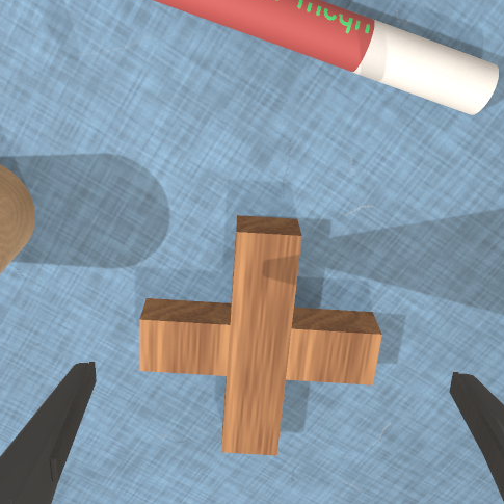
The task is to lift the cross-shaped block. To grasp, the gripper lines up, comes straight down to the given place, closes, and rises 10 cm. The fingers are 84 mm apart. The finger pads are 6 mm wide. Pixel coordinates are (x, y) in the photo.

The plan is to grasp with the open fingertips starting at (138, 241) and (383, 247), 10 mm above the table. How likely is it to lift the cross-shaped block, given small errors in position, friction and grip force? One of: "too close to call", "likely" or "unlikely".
likely
